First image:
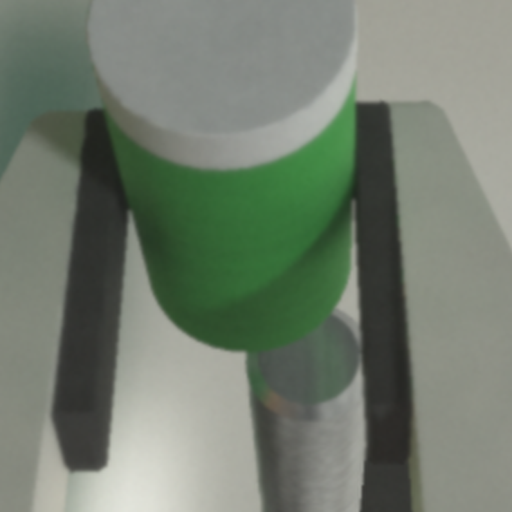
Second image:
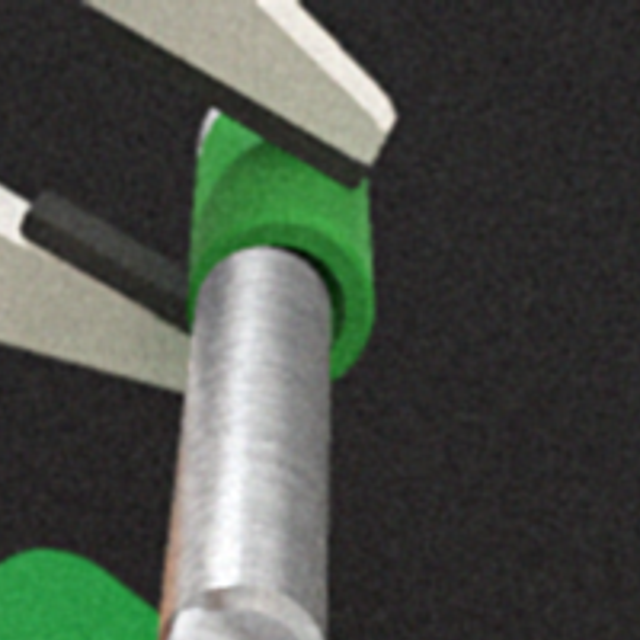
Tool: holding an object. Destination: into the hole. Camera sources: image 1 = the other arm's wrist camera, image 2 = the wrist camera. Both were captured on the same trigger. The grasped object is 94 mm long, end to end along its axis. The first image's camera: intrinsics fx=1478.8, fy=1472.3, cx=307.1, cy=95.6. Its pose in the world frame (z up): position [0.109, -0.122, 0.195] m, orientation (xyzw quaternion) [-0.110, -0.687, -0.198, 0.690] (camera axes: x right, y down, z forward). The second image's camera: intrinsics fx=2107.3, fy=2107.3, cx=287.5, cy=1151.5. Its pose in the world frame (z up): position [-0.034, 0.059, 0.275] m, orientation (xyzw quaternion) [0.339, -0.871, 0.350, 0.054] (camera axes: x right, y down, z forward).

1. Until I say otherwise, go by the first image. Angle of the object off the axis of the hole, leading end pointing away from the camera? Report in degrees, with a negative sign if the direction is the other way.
0.9

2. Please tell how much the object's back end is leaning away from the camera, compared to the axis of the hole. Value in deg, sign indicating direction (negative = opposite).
-0.9

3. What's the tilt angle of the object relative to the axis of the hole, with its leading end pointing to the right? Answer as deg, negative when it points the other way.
0.8

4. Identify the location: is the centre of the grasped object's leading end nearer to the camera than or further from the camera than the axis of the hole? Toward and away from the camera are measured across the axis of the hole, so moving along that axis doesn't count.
nearer

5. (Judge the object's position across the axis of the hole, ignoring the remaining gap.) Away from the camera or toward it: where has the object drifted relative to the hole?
Toward it

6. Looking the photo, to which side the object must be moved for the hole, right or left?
Left

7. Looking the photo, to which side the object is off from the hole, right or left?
Right

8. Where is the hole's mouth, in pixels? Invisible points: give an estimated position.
(249, 258)

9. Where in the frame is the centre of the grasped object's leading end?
(309, 355)

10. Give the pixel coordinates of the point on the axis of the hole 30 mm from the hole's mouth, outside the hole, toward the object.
(267, 412)

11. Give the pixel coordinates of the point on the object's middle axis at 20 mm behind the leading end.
(309, 449)

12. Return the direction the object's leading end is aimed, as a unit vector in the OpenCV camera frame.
[0.00, -0.53, -0.85]

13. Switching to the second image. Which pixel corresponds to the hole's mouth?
(280, 311)

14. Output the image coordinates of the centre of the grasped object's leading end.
(263, 309)

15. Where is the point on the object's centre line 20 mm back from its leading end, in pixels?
(254, 458)

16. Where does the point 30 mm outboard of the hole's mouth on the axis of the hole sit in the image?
(278, 526)

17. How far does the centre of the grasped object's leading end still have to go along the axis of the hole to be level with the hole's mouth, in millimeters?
10 mm

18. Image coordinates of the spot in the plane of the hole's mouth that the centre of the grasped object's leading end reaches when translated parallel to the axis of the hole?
(265, 246)

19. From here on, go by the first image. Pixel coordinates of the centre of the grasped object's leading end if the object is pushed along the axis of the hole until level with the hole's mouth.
(306, 299)

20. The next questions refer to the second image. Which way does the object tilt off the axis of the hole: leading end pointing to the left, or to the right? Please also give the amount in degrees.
1.2 degrees right
